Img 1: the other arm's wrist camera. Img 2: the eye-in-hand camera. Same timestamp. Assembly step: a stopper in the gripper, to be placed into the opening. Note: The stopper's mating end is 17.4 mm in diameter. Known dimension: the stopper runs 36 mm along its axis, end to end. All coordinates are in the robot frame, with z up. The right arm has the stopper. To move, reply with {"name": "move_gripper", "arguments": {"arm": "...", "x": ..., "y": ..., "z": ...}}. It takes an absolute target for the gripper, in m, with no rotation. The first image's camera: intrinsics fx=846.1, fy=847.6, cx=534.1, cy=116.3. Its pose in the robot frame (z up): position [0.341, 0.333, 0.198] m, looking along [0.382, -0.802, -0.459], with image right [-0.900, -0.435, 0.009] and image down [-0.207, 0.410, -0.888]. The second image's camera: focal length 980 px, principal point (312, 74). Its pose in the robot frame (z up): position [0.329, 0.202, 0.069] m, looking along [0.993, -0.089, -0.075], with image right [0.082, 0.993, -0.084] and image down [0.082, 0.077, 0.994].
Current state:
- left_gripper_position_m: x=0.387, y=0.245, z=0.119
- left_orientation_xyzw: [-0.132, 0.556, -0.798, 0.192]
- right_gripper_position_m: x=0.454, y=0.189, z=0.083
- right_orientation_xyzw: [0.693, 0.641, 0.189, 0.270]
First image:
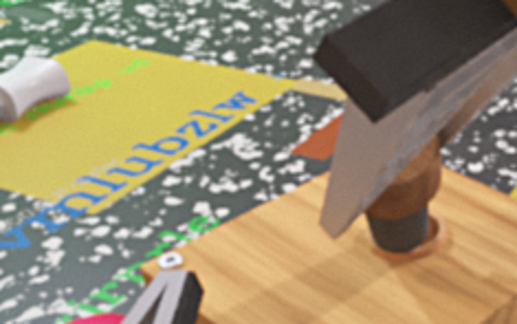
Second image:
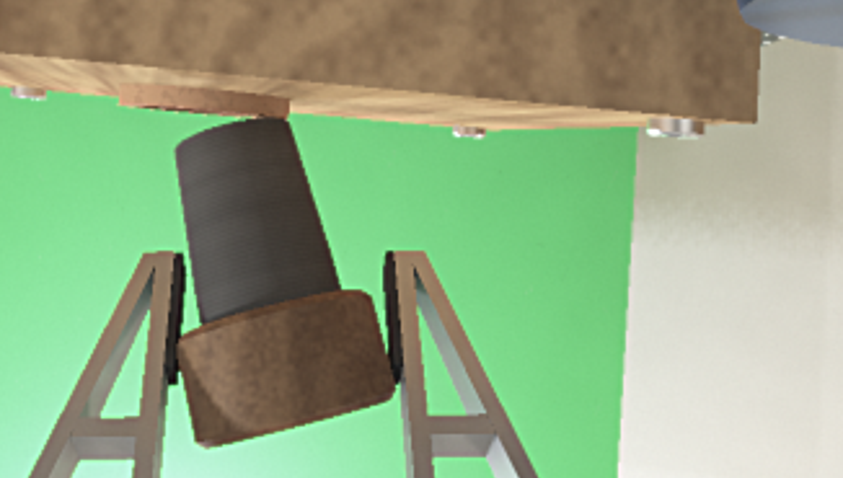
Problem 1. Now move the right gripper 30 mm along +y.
{"name": "move_gripper", "arguments": {"arm": "right", "x": 0.454, "y": 0.219, "z": 0.083}}
